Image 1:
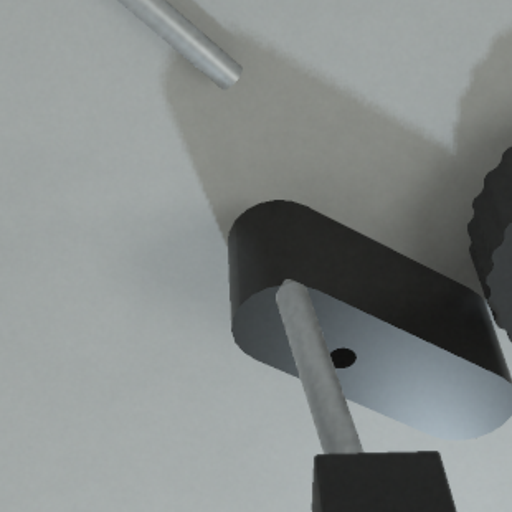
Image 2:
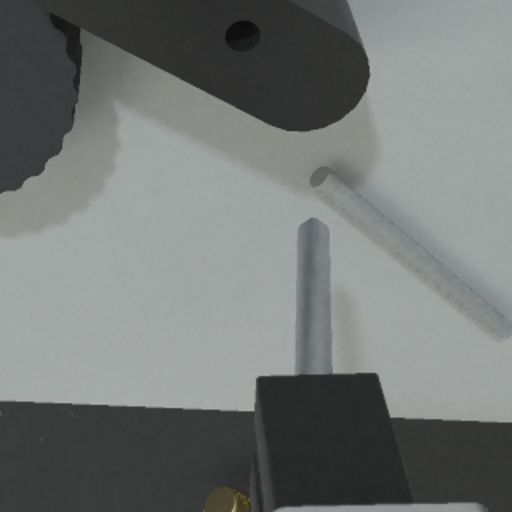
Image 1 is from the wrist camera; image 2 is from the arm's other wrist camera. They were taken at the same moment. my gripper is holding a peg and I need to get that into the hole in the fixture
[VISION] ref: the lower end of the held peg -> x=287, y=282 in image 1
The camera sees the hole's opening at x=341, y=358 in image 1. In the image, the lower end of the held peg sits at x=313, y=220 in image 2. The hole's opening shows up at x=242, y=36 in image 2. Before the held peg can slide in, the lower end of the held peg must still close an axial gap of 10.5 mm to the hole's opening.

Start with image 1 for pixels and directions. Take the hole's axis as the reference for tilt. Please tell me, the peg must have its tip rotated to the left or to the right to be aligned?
To the right.

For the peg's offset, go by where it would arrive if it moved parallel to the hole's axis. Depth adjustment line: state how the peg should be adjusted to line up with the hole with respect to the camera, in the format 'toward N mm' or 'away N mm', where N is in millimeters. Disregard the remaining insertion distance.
away 29 mm

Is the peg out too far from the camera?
No

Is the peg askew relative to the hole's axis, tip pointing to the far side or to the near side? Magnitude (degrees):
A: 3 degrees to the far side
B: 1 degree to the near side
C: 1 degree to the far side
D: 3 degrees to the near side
D

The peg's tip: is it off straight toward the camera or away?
Toward, by 3°.
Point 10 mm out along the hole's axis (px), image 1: x=348, y=399
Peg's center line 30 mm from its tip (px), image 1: x=337, y=435
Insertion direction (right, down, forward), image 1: [0.01, -0.66, 0.75]
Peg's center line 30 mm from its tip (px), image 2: x=313, y=362
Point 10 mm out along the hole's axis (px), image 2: x=248, y=72
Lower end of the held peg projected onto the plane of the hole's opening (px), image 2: x=304, y=178
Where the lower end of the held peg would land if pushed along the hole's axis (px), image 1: x=282, y=239

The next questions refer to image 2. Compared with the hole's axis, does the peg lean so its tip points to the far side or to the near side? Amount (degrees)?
Far side, 3 degrees

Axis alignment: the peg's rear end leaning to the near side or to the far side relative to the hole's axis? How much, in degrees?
Near side, 3 degrees
